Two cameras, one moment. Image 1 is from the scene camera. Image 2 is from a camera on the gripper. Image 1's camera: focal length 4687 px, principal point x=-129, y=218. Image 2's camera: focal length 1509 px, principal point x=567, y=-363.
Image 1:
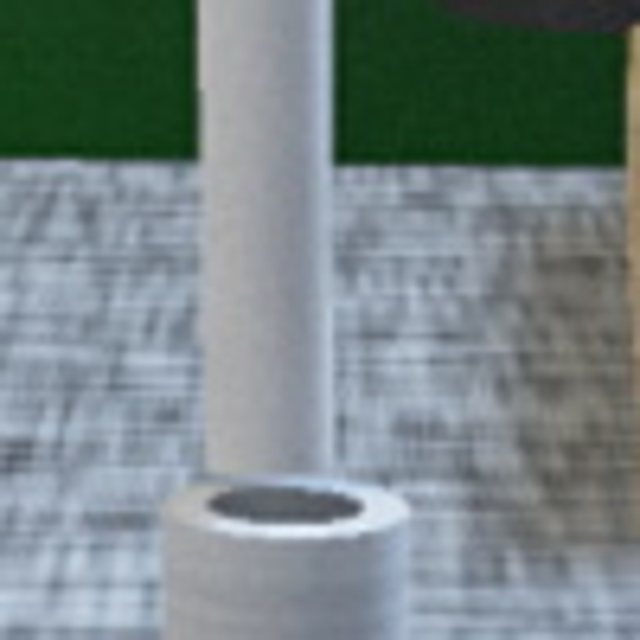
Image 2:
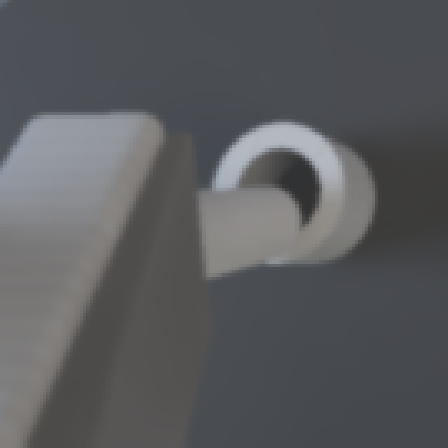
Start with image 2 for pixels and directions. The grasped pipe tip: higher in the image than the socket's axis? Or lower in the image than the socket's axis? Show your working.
Leading end at x=264, y=223, socket at x=278, y=192
Gap along the axis ≈ 1.6 mm
Pushed straight in, it lands at x=268, y=223
Its miss has a component of 31.6 px down in the image
Scale that way ≈ 10.15 px/mm
Offset = 31.6 / 10.15 = 3.1 mm
=> Lower

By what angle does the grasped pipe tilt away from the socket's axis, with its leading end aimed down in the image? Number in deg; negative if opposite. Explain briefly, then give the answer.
Leading end at x=264, y=223
20 mm back along its center line: x=218, y=231
If it were straight, that would be at x=221, y=218
The difference has a component of 13.2 px down in the image
At about 11.74 px/mm, that's 13.2 / 11.74 = 1.1 mm
Its tail end leans asin(1.1 / 20) = 3° that way, so its leading end points up in the image
=> -3
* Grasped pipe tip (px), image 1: x=268, y=464
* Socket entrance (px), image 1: x=285, y=506
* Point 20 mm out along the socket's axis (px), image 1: x=291, y=159
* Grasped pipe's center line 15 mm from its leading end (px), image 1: x=265, y=205
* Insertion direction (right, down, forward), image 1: [0.00, 0.98, 0.19]
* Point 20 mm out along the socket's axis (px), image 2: x=236, y=183
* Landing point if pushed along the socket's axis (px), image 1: x=268, y=492

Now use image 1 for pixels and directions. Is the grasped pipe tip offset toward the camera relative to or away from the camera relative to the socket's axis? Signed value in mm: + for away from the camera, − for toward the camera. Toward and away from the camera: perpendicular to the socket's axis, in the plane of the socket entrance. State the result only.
3.1

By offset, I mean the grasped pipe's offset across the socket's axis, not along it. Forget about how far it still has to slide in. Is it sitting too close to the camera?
No
